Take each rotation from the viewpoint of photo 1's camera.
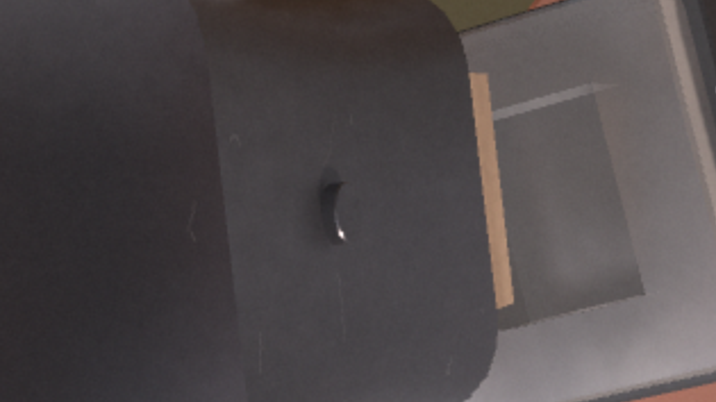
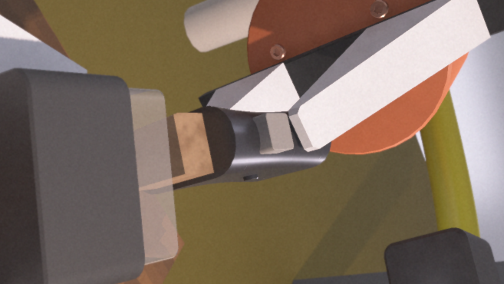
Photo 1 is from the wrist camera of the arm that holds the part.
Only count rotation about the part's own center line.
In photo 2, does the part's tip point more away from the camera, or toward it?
toward
